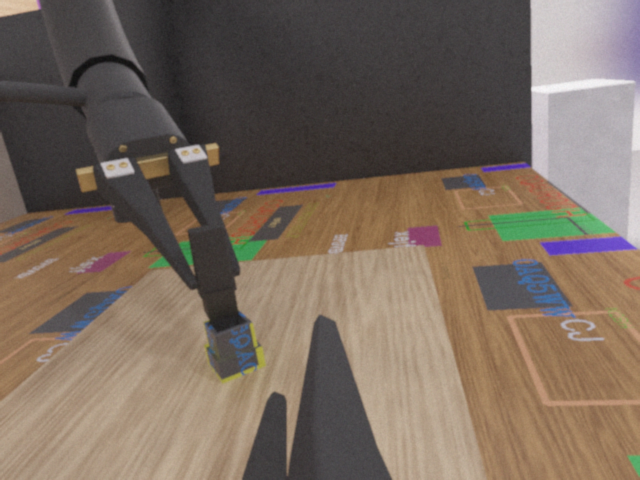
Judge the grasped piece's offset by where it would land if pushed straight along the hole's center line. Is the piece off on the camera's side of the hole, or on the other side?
the other side
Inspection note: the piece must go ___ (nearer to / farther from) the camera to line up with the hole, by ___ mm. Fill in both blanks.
Nearer to, 8.1 mm
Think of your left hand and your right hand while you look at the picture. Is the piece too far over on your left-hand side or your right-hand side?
It's too far over on the left-hand side.
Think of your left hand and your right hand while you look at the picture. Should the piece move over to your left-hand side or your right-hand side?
It should move over to the right-hand side.
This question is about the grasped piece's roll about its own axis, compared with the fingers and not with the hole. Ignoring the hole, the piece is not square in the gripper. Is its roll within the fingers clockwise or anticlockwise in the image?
Clockwise
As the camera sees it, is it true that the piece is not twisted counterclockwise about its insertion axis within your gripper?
Yes
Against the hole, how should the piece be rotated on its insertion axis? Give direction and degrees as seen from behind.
Anticlockwise 5.9°
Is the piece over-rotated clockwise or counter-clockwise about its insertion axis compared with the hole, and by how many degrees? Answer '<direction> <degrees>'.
clockwise 5.9
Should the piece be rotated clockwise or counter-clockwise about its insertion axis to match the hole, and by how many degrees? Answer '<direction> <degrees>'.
counter-clockwise 5.9
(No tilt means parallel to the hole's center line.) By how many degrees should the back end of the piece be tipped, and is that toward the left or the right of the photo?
1.6°, toward the left.
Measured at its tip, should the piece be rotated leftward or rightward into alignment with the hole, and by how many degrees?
Rightward, 1.6°
